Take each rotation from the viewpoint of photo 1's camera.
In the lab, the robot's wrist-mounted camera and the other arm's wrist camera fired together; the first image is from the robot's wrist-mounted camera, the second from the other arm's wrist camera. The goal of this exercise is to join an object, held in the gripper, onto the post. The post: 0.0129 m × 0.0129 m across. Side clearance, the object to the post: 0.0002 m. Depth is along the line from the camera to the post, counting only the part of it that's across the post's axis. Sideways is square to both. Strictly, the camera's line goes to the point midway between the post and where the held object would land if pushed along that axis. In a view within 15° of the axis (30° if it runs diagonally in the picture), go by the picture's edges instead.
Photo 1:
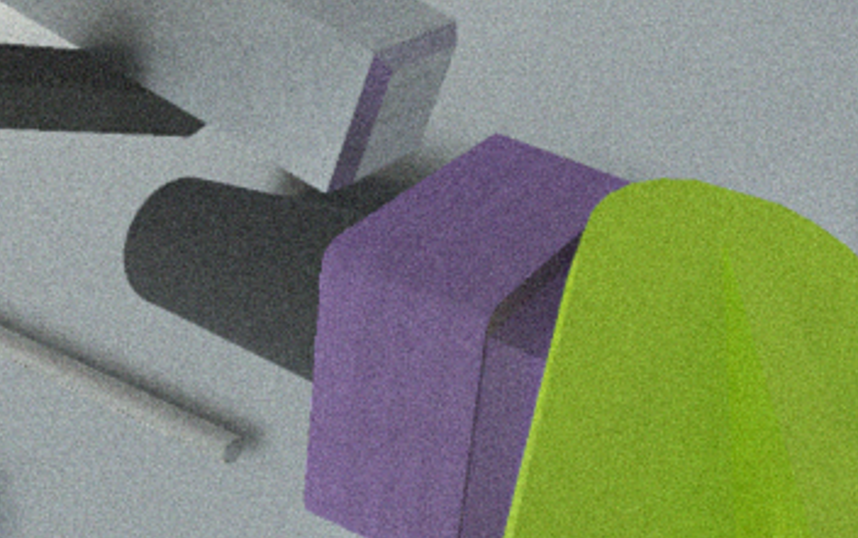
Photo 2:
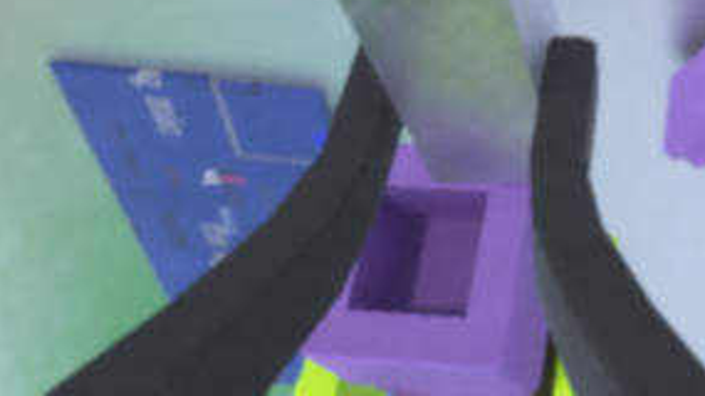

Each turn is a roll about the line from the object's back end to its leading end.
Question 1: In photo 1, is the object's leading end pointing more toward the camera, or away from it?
Away

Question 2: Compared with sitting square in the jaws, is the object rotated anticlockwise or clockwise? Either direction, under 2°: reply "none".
none
